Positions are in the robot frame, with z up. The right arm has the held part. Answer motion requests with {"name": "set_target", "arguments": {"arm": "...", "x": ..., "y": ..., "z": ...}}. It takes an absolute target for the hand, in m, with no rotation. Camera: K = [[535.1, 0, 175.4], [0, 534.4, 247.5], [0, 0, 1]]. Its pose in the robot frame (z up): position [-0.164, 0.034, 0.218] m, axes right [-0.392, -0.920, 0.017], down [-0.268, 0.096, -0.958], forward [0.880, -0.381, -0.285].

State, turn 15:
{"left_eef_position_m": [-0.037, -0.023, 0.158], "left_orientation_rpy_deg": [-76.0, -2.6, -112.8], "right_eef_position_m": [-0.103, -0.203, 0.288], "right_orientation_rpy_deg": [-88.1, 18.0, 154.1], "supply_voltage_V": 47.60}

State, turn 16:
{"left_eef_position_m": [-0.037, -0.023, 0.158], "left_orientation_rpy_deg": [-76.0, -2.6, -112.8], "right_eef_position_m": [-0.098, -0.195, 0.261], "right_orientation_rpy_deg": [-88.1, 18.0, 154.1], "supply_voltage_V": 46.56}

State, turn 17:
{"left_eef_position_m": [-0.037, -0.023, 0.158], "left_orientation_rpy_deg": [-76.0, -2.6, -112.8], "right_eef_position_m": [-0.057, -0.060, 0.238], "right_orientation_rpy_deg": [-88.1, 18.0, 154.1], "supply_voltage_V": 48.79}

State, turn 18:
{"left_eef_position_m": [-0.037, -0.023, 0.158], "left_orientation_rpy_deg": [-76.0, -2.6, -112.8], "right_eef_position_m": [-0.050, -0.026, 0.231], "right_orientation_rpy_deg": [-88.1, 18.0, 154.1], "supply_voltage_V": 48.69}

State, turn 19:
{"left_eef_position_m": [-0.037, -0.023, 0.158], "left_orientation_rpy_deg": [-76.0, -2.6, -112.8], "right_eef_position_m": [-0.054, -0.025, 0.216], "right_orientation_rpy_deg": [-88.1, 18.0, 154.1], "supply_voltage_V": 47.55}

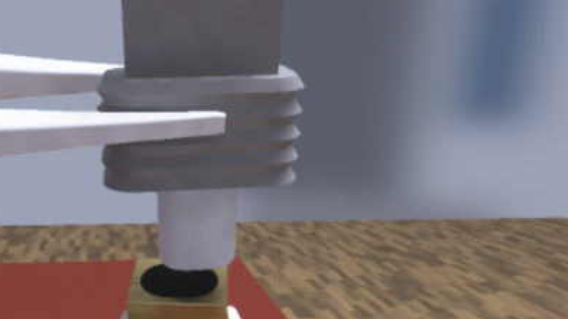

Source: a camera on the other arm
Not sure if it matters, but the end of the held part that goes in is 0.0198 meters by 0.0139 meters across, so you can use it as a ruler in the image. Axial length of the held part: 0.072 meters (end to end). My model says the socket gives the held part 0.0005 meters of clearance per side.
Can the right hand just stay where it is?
{"name": "set_target", "arguments": {"arm": "right", "x": -0.054, "y": -0.025, "z": 0.216}}

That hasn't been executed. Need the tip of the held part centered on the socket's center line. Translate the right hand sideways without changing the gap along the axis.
{"name": "set_target", "arguments": {"arm": "right", "x": -0.054, "y": -0.020, "z": 0.215}}
